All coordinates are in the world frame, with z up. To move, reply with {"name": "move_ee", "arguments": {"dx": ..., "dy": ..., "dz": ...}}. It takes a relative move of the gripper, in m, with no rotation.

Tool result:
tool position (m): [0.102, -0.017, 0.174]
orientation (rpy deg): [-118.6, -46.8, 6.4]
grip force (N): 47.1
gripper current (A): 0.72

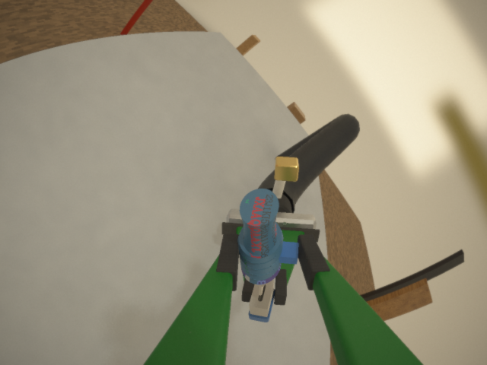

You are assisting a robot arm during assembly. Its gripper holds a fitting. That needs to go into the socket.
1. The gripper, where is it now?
[0.102, -0.017, 0.174]
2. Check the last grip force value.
47.1 N
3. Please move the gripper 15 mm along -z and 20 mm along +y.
{"name": "move_ee", "arguments": {"dx": 0.000, "dy": 0.020, "dz": -0.015}}
